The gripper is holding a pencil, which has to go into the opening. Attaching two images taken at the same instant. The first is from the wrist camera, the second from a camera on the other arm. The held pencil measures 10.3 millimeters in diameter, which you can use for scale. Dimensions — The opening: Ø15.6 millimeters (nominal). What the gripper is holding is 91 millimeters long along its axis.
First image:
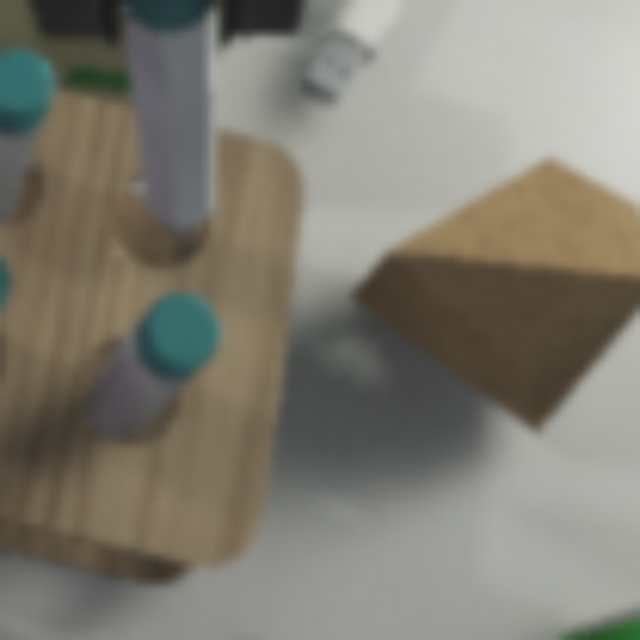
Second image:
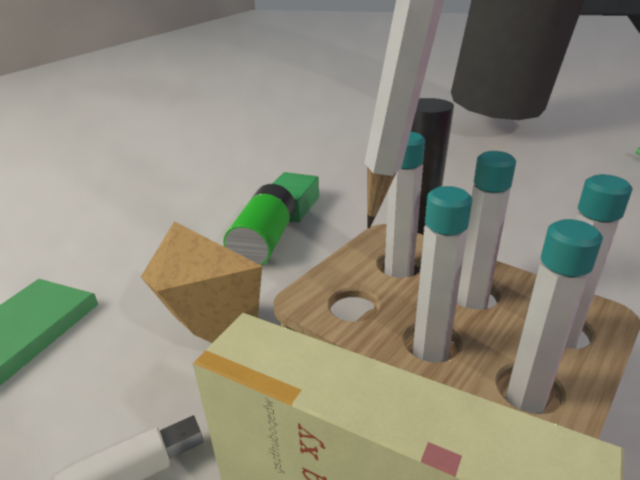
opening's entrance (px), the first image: (158, 219)
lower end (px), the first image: (185, 250)
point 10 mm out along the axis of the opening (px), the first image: (169, 203)
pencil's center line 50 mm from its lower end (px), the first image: (176, 115)
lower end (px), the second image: (368, 227)
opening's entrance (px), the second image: (353, 303)
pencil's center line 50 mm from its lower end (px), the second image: (404, 70)
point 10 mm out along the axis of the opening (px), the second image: (353, 278)
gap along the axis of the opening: 22.6 mm
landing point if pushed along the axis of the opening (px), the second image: (367, 285)
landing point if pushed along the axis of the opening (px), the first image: (159, 285)
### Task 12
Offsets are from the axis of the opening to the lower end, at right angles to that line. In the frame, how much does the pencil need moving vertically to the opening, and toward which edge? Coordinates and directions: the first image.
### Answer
10.6 mm, toward the top edge
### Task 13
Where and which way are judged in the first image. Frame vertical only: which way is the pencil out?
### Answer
Toward the bottom
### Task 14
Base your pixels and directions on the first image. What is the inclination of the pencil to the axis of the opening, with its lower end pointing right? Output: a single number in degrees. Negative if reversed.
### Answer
+11.4
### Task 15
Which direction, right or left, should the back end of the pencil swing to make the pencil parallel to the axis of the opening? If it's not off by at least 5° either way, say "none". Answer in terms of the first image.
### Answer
right
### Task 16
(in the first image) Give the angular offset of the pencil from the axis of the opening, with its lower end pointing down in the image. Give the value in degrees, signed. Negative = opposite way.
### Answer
+4.6
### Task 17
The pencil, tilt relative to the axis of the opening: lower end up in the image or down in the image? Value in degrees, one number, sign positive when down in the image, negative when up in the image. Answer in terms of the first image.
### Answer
+4.6
